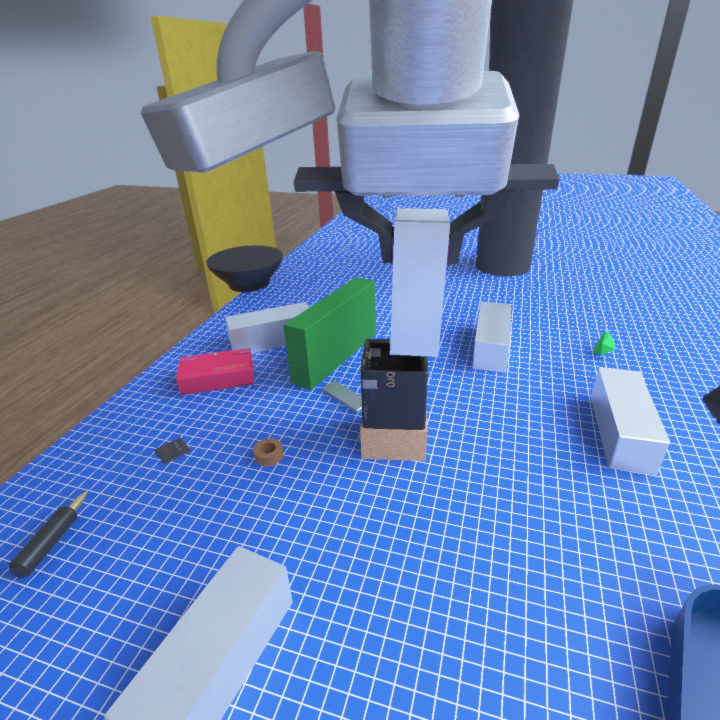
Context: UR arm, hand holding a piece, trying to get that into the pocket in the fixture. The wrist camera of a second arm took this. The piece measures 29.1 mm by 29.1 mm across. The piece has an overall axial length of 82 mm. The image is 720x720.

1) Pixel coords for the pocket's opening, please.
x=394, y=354
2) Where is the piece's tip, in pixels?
x=414, y=345
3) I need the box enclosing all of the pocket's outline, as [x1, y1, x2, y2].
[366, 340, 422, 369]
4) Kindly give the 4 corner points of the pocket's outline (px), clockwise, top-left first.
x=370, y=340, x=421, y=341, x=422, y=369, x=366, y=368
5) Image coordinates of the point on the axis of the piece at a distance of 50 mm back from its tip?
x=418, y=269
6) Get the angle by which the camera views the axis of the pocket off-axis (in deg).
58°
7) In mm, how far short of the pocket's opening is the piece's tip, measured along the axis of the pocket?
11 mm
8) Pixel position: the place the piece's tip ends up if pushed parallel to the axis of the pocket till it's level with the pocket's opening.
x=413, y=359
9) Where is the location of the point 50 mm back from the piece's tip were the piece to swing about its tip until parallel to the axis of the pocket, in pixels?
x=416, y=270
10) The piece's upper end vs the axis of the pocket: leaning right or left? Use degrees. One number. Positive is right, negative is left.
2
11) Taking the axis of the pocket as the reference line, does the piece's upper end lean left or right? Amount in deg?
right, 2°
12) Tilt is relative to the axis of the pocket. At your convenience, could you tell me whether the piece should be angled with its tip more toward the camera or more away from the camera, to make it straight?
Away
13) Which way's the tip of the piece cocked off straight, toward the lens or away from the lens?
Toward
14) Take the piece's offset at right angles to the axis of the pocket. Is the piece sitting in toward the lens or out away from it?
in
